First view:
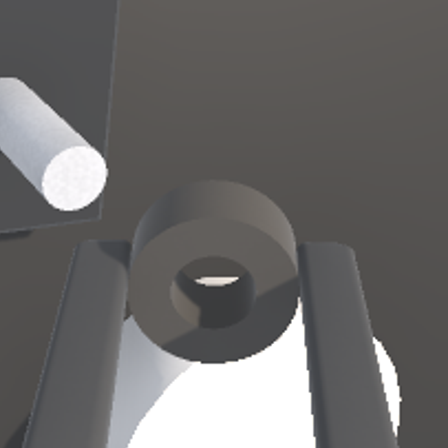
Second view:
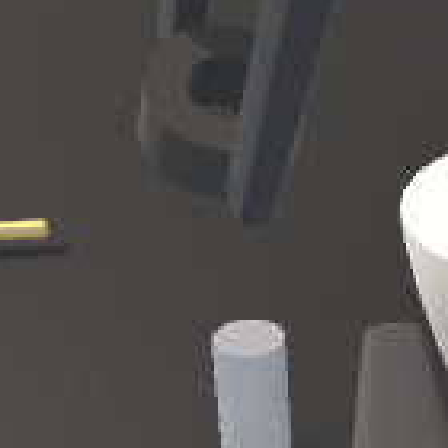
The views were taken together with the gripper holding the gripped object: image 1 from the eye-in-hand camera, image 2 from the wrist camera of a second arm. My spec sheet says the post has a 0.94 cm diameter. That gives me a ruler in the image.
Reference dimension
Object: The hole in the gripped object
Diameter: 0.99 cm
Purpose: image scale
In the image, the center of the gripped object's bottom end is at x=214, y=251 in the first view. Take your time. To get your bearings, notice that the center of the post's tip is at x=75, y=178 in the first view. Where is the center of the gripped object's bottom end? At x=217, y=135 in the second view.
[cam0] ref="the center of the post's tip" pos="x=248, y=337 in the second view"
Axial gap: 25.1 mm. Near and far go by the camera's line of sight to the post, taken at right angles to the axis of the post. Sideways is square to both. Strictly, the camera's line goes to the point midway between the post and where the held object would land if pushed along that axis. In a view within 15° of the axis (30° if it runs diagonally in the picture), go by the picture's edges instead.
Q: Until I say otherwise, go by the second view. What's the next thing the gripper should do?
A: Tilt the gripped object's rear end 10.3° left and 27.9° farther from the camera, pivoting on its leading end. Shift the gripped object 1.9 mm right and 7.4 mm closer to the camera. Then guide it straight on.
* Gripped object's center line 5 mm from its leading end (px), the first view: x=214, y=273
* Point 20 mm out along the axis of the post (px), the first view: x=139, y=243
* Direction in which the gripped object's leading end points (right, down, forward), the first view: [-0.01, -0.42, 0.91]
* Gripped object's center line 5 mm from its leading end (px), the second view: x=222, y=109
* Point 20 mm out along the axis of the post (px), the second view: x=237, y=197
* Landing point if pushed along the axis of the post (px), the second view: x=231, y=310
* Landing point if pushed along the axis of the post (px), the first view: x=126, y=170
